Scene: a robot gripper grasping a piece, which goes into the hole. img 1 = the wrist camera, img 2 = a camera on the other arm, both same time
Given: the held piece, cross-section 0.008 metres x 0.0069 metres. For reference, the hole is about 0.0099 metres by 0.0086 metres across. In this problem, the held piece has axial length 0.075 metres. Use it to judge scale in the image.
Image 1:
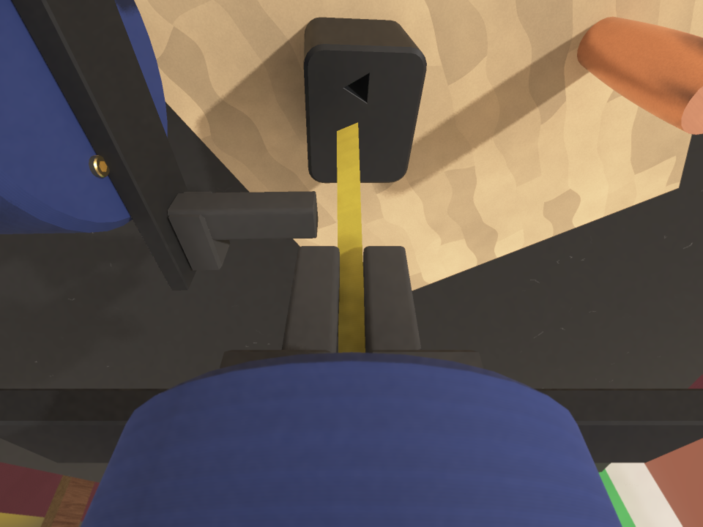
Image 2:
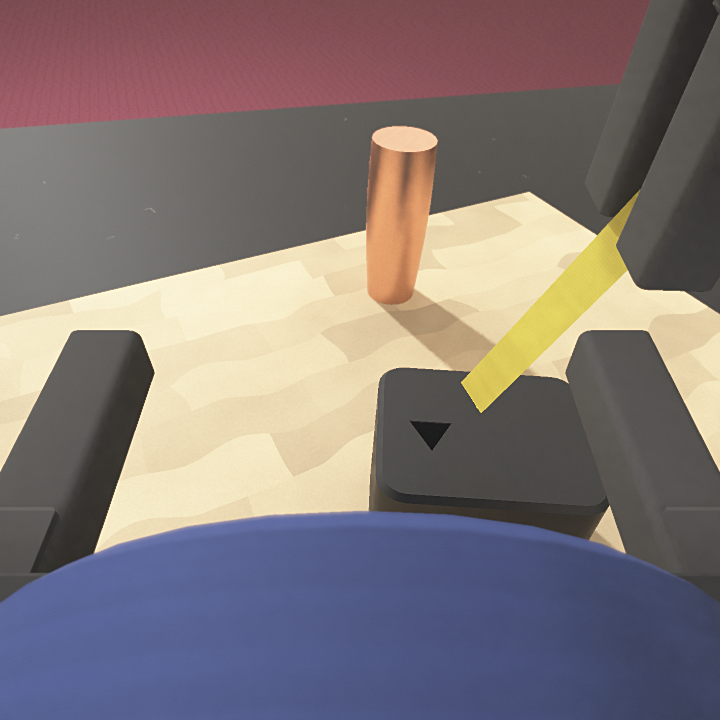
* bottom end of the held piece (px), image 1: (350, 130)
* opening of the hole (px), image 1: (360, 88)
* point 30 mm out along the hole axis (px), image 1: (371, 125)
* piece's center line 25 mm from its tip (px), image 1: (352, 195)
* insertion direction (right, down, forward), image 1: [-0.09, -0.72, 0.69]
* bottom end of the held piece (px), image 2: (477, 397)
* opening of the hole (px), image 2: (431, 431)
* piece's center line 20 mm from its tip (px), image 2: (537, 336)
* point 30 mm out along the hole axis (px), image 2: (449, 335)
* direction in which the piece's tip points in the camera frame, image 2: [-0.44, 0.62, 0.65]
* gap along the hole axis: 17.2 mm
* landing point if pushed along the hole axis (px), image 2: (463, 448)
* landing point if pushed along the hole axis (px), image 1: (346, 109)
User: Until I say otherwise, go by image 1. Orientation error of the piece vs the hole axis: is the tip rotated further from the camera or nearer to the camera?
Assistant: nearer
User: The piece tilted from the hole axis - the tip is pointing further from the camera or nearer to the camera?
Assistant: nearer
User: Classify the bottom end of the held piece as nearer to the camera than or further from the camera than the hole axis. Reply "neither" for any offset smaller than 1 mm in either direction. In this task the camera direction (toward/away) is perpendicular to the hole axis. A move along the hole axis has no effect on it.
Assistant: further
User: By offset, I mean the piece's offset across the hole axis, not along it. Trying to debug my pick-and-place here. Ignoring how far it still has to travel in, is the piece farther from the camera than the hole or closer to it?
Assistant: Farther
